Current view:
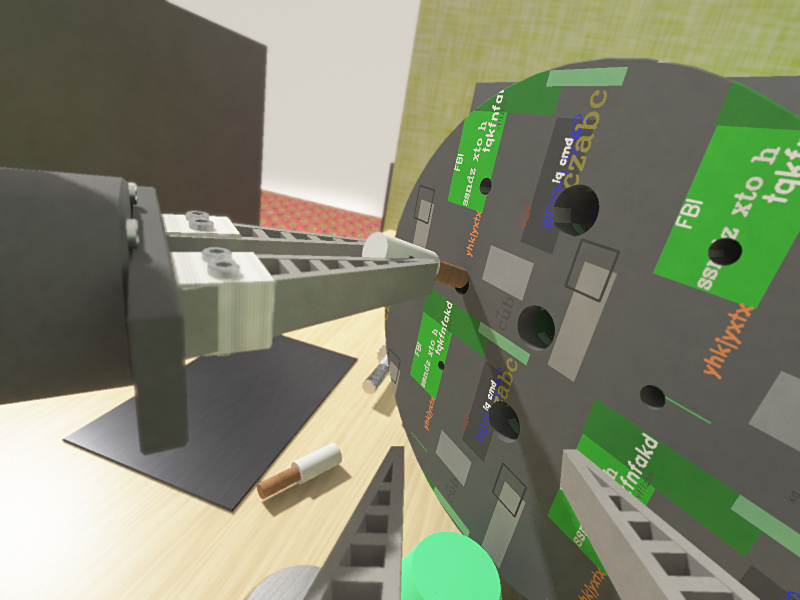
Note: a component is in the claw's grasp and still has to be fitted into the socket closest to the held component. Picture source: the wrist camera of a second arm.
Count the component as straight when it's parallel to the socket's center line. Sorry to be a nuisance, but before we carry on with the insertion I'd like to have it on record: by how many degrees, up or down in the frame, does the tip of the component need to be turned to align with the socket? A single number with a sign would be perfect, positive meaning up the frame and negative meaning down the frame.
+12°

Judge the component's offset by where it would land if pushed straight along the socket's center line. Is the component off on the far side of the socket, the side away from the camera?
No

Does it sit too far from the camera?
No.

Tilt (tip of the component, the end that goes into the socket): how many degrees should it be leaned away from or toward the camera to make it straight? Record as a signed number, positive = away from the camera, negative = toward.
-12°

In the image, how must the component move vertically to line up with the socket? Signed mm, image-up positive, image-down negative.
-2 mm
